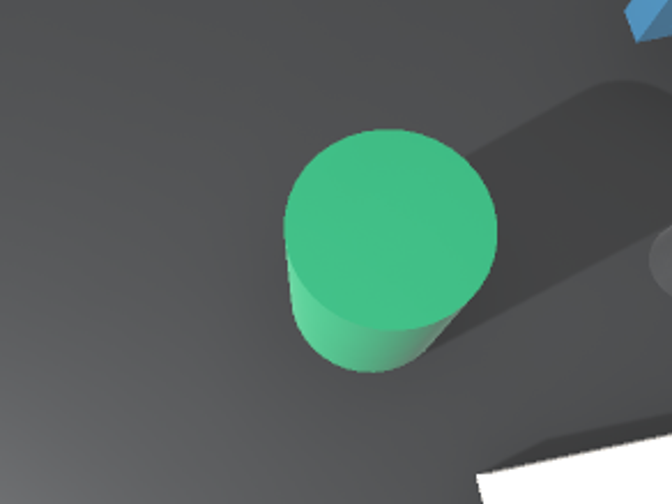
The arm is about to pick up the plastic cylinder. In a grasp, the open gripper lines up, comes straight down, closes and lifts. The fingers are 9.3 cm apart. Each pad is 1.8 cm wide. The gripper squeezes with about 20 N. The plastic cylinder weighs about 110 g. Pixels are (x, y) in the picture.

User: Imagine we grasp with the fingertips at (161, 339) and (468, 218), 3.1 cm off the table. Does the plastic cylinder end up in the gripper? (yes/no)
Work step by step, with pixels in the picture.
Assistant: Way in: clear.
The fingers overlap it by 3.2 cm from their tips.
Width at the pads: 5.0 cm
Once gripped, the pads press on it about 5° from head-on.
Weight: about 110 g
Center of mass: (378, 266), 0.3 cm horizontally from the middle of where it's gripped
The pads can hold that.
Answer: yes
